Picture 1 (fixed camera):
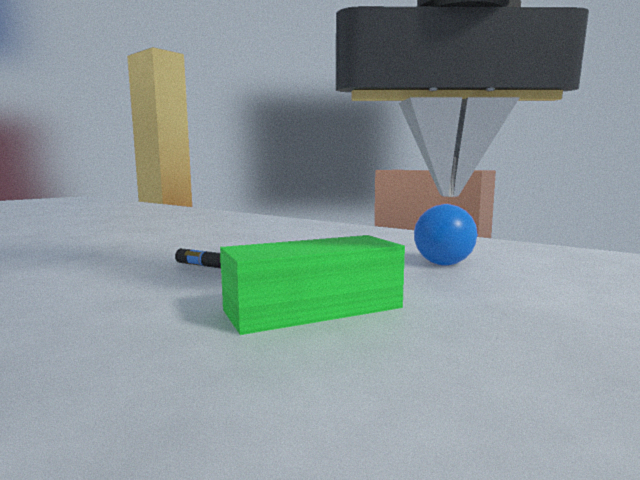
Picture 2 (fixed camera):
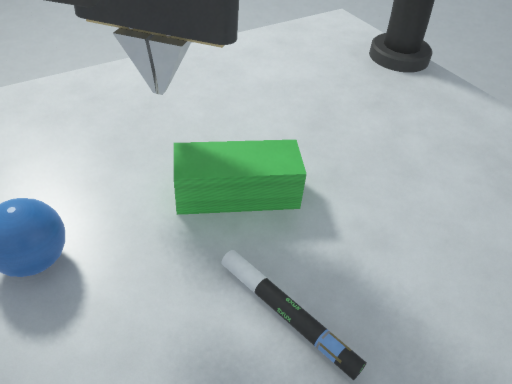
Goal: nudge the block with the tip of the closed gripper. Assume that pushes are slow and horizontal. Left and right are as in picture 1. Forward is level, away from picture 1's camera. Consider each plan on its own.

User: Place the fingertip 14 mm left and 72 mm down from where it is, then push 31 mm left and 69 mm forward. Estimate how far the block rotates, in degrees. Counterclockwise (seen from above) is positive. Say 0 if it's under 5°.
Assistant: 45

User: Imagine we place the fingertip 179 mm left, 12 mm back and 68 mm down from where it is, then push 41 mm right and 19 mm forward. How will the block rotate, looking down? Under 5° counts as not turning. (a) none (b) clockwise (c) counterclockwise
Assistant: a

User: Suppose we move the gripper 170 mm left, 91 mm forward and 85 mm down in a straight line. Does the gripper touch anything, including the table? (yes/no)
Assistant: yes
